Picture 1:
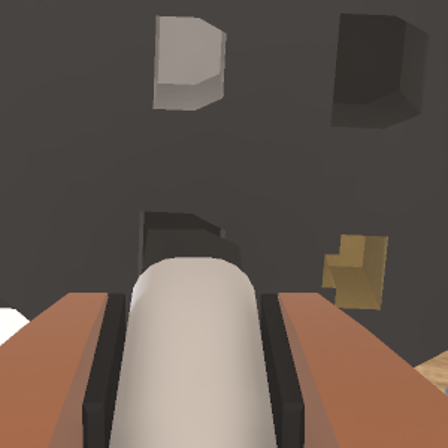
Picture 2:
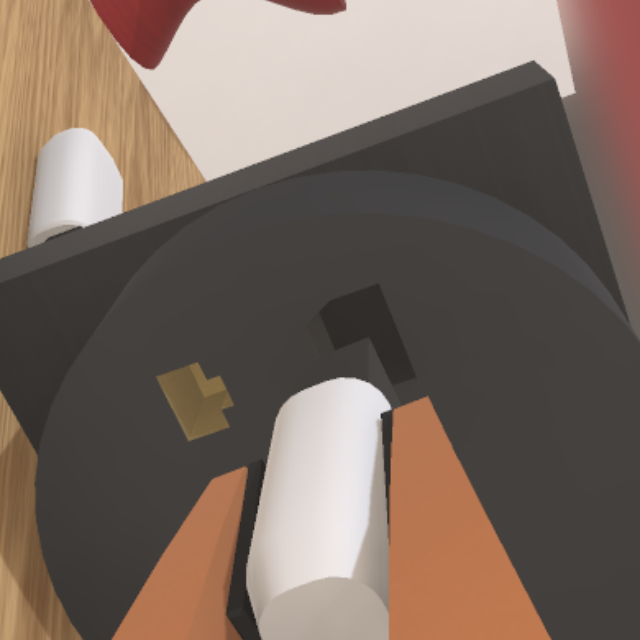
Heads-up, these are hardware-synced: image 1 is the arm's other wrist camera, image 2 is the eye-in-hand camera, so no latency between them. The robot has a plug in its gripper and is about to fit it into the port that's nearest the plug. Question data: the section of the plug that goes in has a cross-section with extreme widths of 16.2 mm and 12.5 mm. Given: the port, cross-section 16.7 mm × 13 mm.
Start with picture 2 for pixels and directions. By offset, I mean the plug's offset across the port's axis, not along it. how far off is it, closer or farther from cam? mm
farther, 3.3 mm
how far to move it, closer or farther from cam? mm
closer, 3.3 mm
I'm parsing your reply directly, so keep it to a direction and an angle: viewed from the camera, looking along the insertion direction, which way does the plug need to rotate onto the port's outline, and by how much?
clockwise 2.8°
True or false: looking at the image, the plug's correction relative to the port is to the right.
True
